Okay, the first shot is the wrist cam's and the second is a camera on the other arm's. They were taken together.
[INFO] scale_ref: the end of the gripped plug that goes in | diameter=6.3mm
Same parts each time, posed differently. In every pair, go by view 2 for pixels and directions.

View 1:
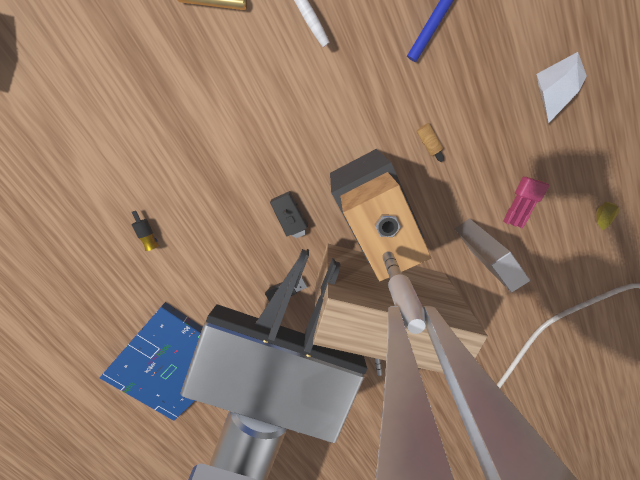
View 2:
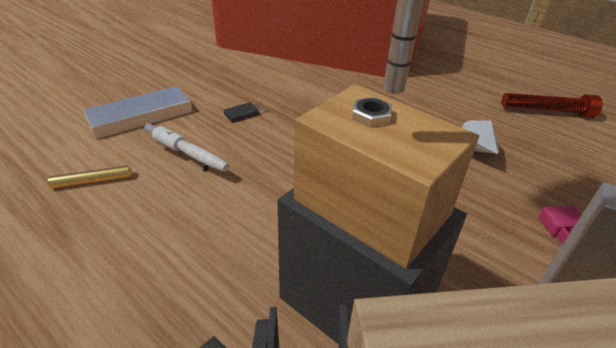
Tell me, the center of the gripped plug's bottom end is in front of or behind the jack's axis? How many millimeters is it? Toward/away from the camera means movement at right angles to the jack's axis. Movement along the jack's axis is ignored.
In front, 11 mm
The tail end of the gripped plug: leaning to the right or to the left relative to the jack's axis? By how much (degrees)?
0°
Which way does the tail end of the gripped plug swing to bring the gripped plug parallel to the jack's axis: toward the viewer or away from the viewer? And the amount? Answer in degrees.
0°
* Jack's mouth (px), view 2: [372, 106]

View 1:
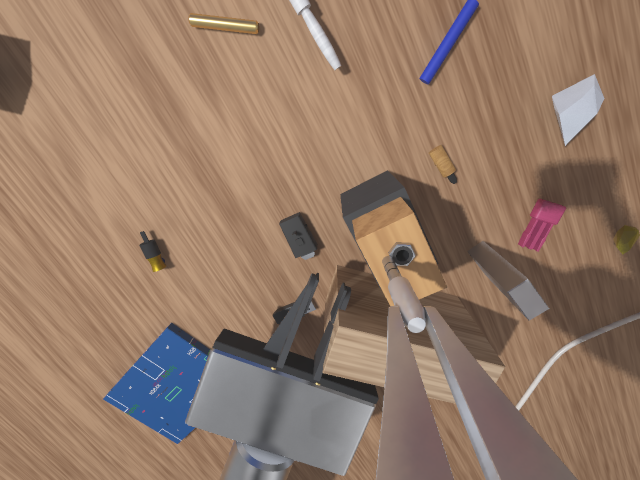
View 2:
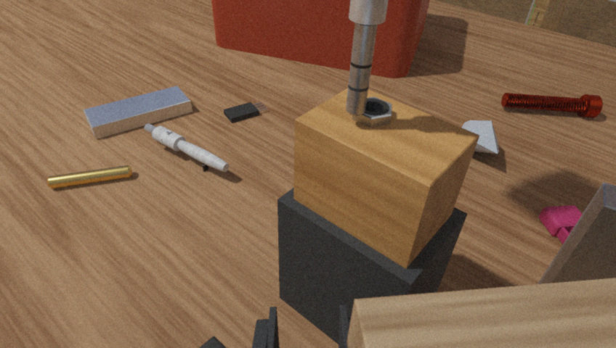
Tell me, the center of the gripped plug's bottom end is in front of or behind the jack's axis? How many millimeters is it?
In front, 7 mm
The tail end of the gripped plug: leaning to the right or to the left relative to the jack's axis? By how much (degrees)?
0°
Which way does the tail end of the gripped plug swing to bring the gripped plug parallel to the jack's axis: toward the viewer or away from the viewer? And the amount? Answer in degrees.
Toward, 2°
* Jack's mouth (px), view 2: [372, 106]

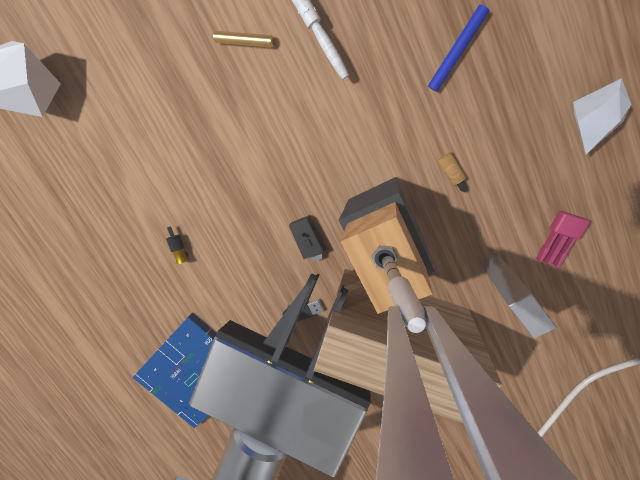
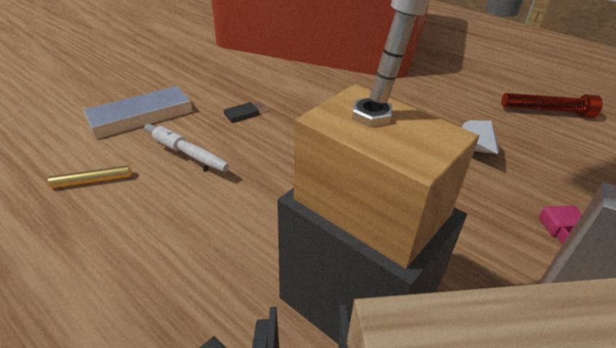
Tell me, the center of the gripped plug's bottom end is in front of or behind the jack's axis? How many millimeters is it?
Behind, 1 mm
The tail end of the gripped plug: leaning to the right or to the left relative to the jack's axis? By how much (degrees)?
Right, 8°
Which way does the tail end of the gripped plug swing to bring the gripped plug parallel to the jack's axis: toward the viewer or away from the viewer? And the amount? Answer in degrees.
Toward, 5°
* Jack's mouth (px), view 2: [372, 106]

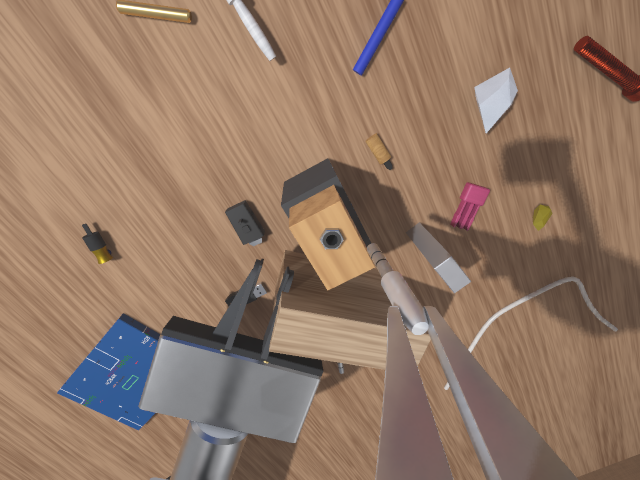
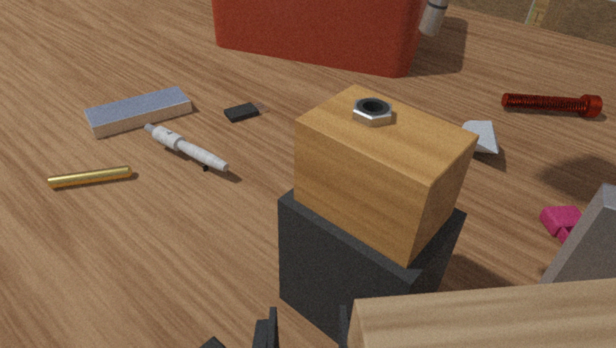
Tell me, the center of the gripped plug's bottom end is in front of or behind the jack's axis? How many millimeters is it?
Behind, 15 mm
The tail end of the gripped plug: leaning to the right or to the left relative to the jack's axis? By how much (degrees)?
Right, 7°
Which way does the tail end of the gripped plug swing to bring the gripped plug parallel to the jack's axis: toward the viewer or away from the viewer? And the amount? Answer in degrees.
Away, 1°
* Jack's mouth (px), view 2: [372, 106]

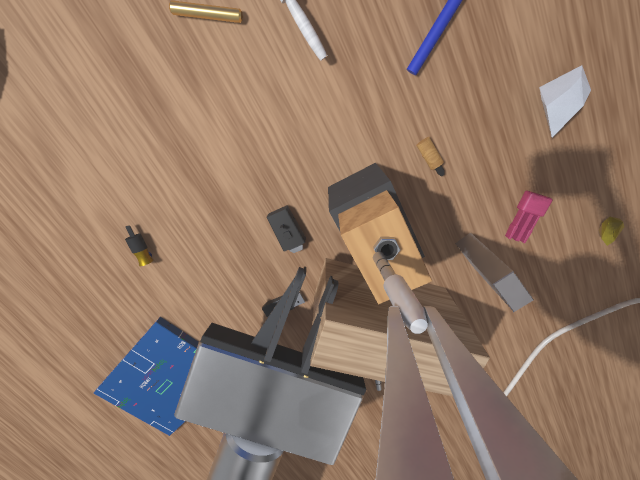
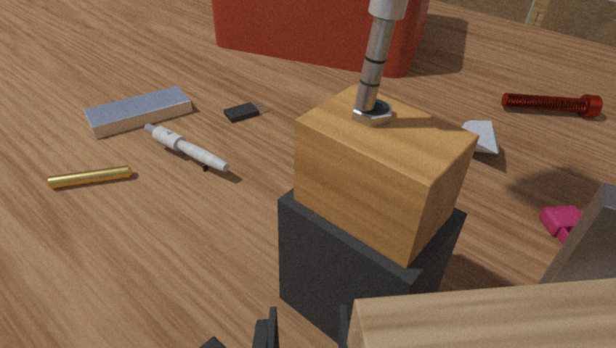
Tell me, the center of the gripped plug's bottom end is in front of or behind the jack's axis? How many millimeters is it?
In front, 5 mm
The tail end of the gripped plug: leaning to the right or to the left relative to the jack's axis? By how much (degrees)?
Right, 5°
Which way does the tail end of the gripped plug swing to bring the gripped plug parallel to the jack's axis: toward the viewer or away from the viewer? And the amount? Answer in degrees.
Toward, 3°
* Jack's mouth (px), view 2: [372, 106]

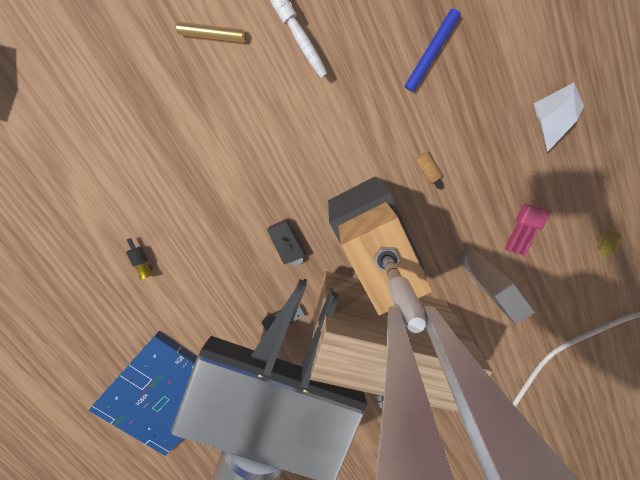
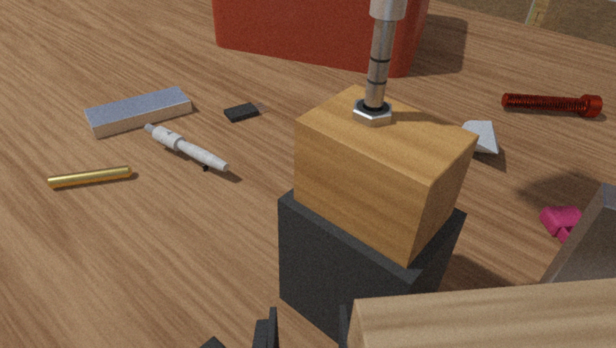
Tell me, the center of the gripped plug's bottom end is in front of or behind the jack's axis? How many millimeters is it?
0 mm
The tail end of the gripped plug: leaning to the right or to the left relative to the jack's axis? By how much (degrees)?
0°
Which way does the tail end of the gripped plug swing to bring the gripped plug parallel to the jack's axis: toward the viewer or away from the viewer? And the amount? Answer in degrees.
0°
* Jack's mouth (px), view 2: [372, 106]
